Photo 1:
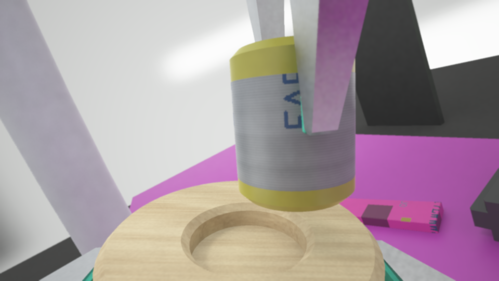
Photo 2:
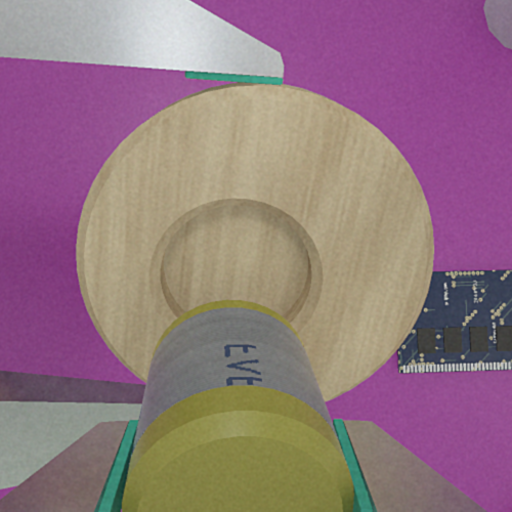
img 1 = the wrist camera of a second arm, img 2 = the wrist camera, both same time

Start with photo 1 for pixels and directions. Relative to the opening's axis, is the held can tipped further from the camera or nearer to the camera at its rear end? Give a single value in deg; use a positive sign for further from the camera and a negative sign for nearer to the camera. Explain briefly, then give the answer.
If it were straight, the held can would be seen about 68° from end-on
It's seen about 70° from end-on
Its rear end leans 70 - 68 = 2° further from the camera, so its leading end points nearer to the camera
Answer: 2

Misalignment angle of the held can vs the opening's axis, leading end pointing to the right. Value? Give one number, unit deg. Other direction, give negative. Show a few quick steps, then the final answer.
Leading end at x=294, y=191
30 mm back along its center line: x=290, y=74
If it were straight, that would be at x=298, y=73
The difference has a component of 8.2 px to the left
At about 4.17 px/mm, that's 8.2 / 4.17 = 2.0 mm
Its rear end leans asin(2.0 / 30) = 4° that way, so its leading end points to the right
Answer: 4
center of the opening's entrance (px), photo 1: x=248, y=230
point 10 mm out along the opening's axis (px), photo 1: x=247, y=196
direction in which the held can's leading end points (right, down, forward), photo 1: [0.06, 0.99, 0.15]
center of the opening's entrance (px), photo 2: x=236, y=282
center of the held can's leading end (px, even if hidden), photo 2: x=229, y=366
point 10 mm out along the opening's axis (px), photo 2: x=236, y=305
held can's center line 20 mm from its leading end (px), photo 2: x=234, y=436
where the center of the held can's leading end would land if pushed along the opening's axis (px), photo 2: x=230, y=334
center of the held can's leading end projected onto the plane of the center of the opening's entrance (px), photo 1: x=293, y=230
